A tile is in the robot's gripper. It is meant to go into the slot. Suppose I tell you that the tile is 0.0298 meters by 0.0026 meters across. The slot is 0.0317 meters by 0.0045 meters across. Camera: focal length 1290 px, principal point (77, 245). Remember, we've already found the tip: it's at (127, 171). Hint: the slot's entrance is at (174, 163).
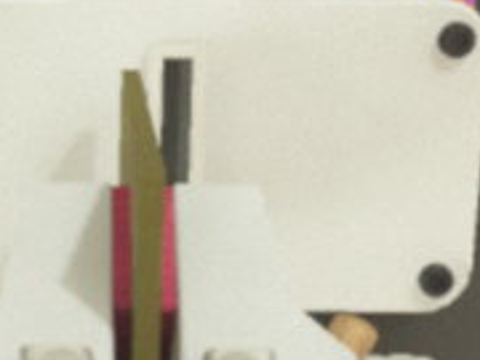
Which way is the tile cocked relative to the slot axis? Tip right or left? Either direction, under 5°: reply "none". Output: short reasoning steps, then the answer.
Tip at (127, 171)
50 mm back along its center line: (140, 273)
If it were straight, that would be at (140, 273)
The difference has a component of 0.0 px left
At about 9.3 px/mm, that's 0.0 / 9.3 = 0.0 mm
Its tail end leans asin(0.0 / 50) = 0° that way
So: none
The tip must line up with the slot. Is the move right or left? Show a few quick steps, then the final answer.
Tip at (127, 171), slot at (174, 163)
Gap along the axis ≈ 4.8 mm
Pushed straight in, it lands at (126, 164)
Its miss has a component of 48.4 px left
Scale that way ≈ 6.74 px/mm
Offset = 48.4 / 6.74 = 7.2 mm
So: right
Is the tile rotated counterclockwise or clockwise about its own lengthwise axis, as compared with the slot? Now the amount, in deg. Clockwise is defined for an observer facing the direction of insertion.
clockwise, 1°
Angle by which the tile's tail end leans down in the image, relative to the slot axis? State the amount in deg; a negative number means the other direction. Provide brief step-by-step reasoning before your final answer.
Tip at (127, 171)
50 mm back along its center line: (140, 273)
If it were straight, that would be at (140, 273)
The difference has a component of 0.0 px down in the image
At about 8.88 px/mm, that's 0.0 / 8.88 = 0.0 mm
Its tail end leans asin(0.0 / 50) = 0° that way
So: 0
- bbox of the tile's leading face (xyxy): [115, 68, 139, 269]
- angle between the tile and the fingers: 34°
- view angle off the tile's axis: 13°
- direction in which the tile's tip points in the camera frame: [0.01, -0.27, 0.96]
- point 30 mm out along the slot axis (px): (189, 214)
